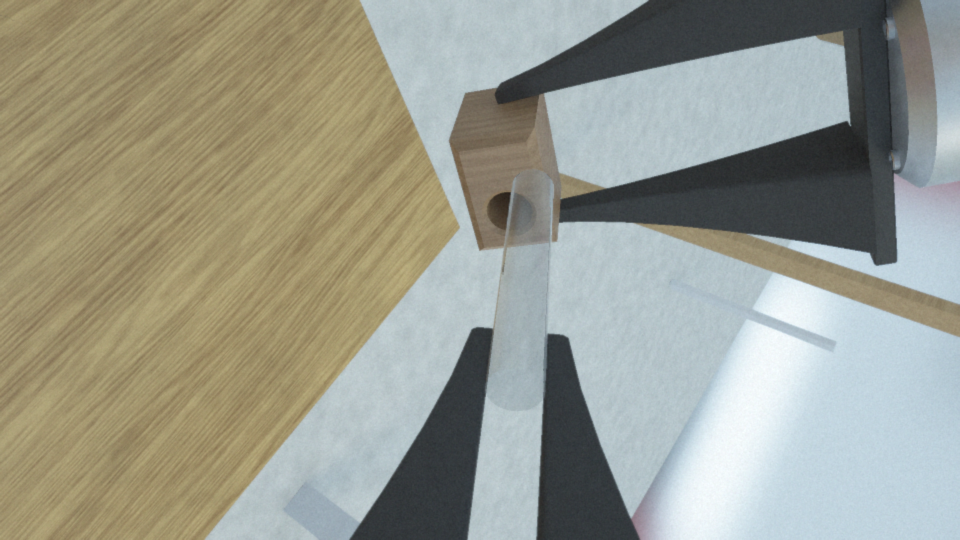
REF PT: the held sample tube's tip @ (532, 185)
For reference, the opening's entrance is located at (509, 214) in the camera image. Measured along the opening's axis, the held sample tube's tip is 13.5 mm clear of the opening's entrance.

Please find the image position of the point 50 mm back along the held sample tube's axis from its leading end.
(521, 316)
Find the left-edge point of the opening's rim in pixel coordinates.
(486, 210)
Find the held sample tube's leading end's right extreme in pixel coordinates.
(551, 188)
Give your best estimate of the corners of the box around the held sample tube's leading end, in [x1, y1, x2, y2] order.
[514, 169, 551, 201]
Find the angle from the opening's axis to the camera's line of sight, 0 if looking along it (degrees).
33°
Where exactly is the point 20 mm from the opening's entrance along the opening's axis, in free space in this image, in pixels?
(501, 256)
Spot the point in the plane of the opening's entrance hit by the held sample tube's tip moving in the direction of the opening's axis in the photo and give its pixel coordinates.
(536, 159)
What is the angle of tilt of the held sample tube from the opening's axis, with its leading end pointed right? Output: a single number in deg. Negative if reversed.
-1
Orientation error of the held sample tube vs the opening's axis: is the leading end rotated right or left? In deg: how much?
left, 1°
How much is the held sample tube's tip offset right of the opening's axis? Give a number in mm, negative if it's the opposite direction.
5.0
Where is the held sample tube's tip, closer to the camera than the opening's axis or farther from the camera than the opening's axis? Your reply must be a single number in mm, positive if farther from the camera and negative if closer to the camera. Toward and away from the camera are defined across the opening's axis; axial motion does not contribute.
-18.0
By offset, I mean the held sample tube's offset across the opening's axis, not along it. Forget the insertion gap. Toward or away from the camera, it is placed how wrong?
Too much toward the camera
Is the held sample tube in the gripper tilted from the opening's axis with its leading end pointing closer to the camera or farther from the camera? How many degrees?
farther, 1°
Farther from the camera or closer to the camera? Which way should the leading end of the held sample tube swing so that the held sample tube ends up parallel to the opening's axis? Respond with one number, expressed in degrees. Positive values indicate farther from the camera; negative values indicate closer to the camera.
-1
